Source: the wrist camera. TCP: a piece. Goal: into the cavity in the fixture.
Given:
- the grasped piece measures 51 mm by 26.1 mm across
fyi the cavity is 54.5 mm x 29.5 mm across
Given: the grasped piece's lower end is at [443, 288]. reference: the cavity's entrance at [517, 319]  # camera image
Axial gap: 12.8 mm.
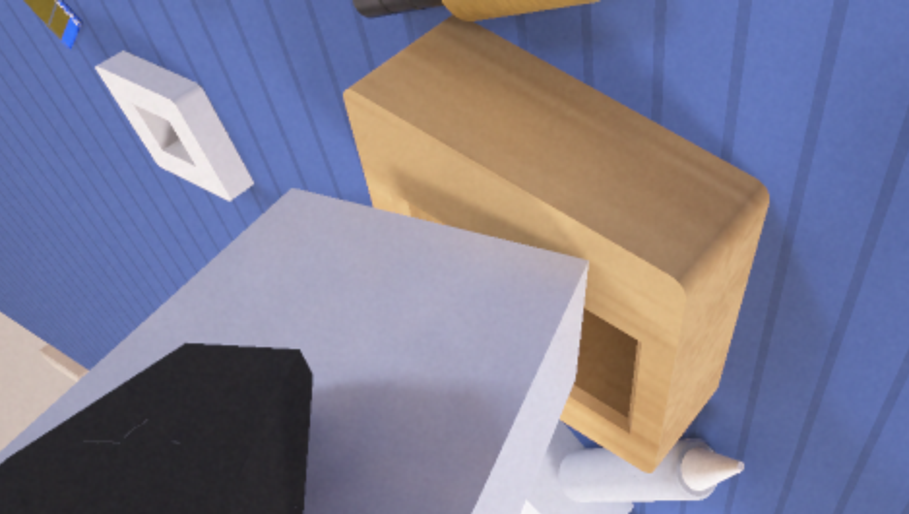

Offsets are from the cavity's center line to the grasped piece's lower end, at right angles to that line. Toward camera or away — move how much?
13.2 mm away from the camera.
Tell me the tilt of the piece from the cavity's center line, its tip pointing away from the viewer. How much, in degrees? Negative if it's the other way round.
25.7
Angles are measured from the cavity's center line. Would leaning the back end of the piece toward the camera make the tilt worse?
Yes
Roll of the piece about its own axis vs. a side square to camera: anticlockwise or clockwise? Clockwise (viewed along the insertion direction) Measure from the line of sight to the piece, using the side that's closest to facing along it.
Anticlockwise
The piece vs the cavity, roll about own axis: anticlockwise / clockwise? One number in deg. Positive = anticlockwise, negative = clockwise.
2.9
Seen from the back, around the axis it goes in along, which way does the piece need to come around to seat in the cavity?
Clockwise
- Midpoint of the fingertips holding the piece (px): [304, 440]
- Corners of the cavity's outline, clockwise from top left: [399, 203], [632, 343], [623, 424], [422, 300]
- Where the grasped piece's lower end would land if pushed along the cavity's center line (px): [489, 246]
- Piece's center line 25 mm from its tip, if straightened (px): [343, 381]
